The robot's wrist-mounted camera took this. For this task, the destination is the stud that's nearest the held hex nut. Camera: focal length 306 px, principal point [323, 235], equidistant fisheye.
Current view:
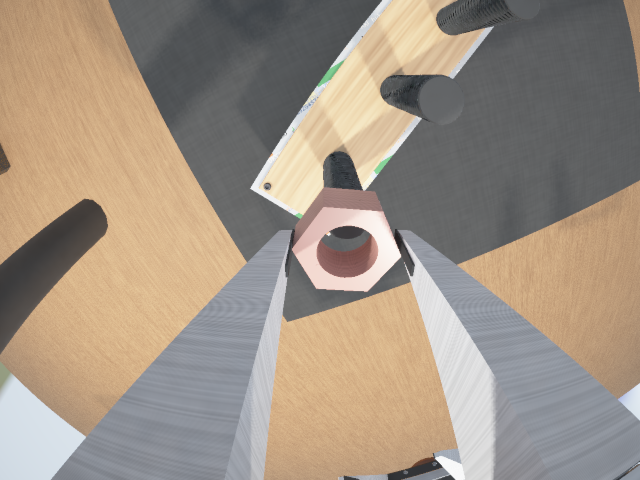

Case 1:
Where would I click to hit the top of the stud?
[347, 219]
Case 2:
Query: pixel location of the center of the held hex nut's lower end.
[344, 228]
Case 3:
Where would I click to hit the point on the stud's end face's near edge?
[344, 199]
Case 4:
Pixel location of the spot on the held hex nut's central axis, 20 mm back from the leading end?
[347, 252]
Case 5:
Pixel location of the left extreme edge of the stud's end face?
[325, 222]
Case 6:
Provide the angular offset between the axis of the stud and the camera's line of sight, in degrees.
26°
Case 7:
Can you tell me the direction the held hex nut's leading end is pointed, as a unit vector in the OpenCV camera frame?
[0.00, -0.50, 0.87]
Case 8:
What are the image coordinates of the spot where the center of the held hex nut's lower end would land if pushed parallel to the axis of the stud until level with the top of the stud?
[343, 218]
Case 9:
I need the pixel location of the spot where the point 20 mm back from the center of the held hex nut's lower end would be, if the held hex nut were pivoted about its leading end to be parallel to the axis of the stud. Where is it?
[347, 251]
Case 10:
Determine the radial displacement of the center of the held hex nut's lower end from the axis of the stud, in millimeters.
2.2 mm
